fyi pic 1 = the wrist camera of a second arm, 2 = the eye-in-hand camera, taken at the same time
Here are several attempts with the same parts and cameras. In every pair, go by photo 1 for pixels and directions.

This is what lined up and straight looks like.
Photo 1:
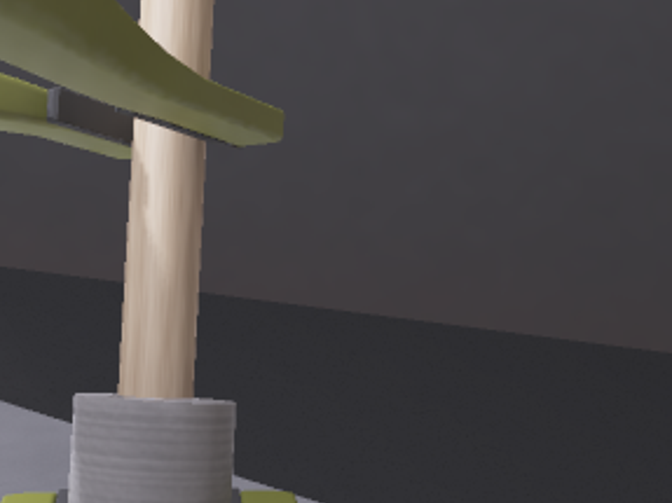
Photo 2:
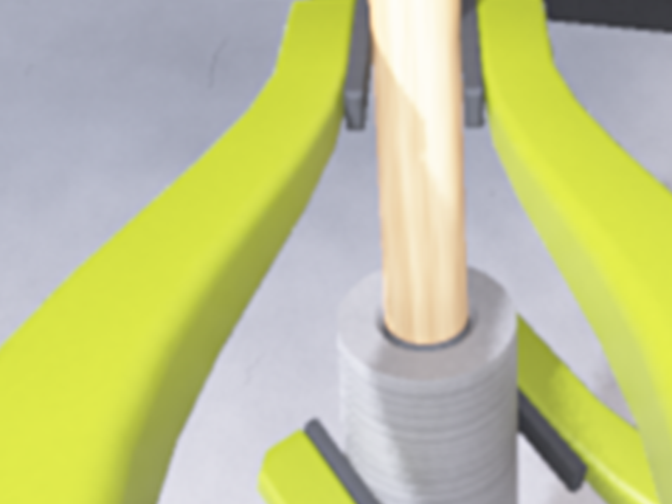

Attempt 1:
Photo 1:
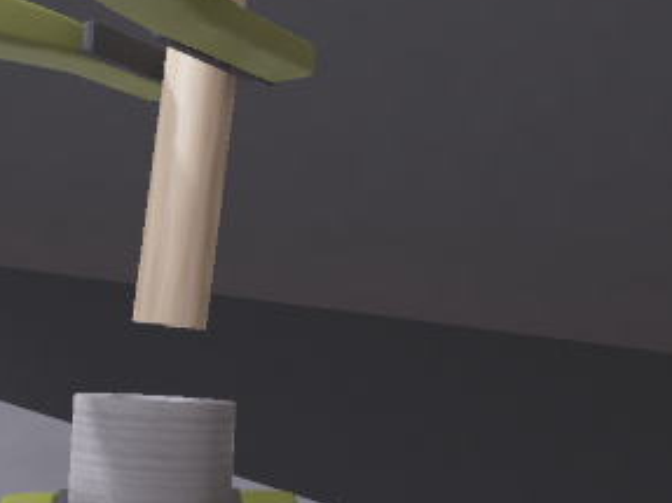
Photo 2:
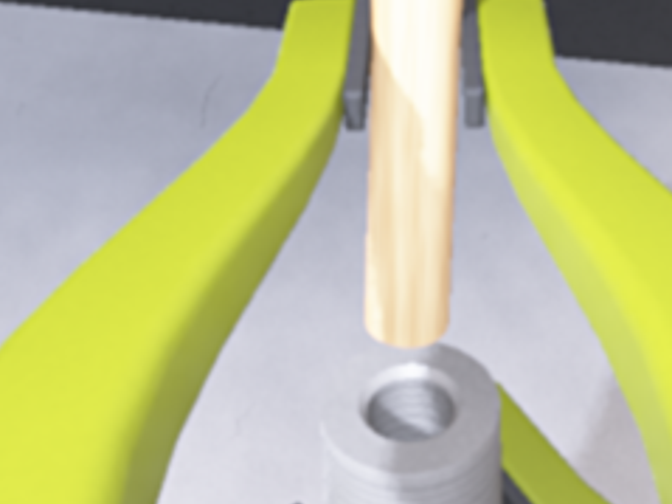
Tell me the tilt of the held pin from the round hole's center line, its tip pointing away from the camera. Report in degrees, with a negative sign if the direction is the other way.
1
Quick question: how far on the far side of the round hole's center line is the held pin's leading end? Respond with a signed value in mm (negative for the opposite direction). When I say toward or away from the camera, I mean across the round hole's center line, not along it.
1.5

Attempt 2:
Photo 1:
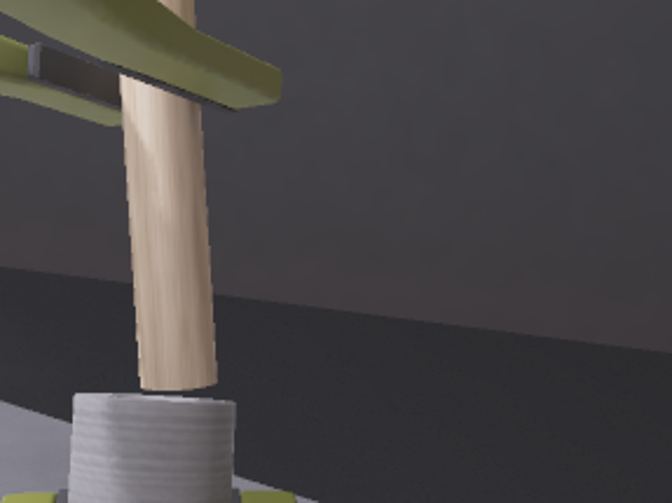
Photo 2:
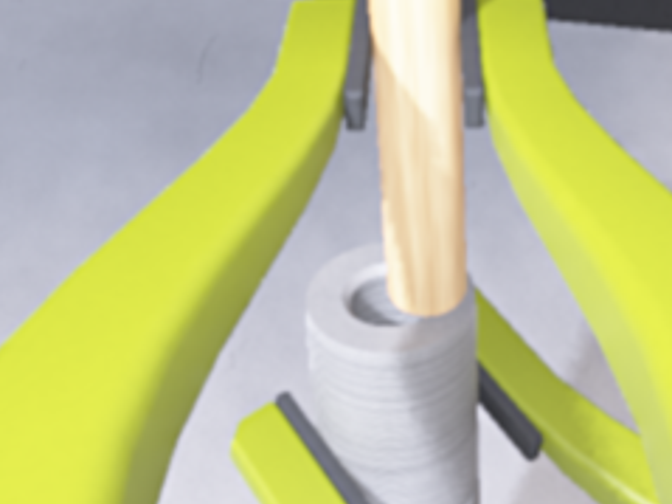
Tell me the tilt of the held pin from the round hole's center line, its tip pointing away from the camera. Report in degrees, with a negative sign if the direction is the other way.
8
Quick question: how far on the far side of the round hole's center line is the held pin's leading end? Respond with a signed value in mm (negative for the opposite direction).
-3.6

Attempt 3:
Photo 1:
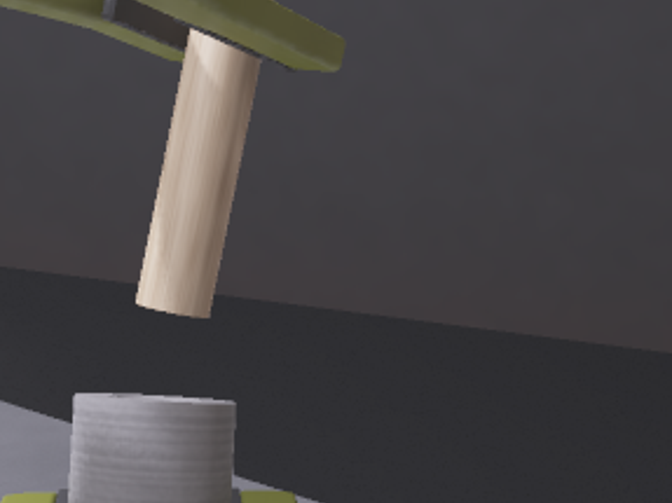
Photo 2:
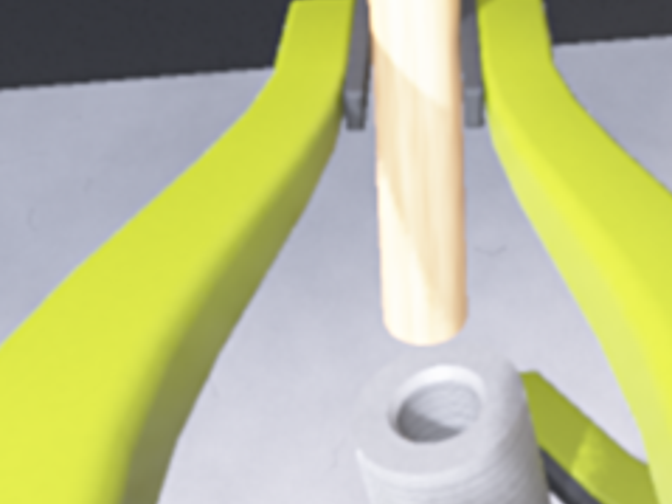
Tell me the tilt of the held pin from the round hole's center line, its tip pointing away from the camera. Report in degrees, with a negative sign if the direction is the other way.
8
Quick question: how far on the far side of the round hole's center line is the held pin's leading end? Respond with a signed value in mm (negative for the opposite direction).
-0.3

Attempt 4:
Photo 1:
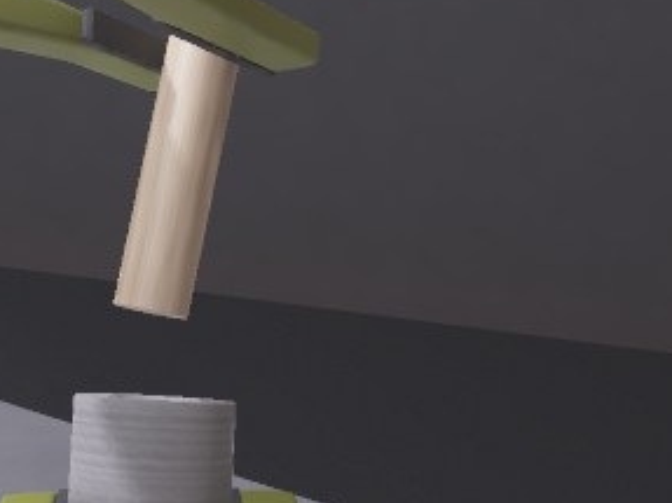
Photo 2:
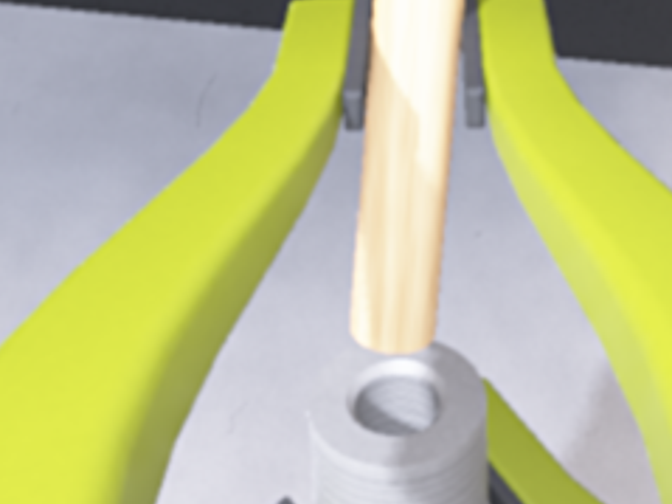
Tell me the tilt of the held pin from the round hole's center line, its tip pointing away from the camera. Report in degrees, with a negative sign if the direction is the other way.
0
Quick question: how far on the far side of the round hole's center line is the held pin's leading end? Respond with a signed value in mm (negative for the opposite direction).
-1.6
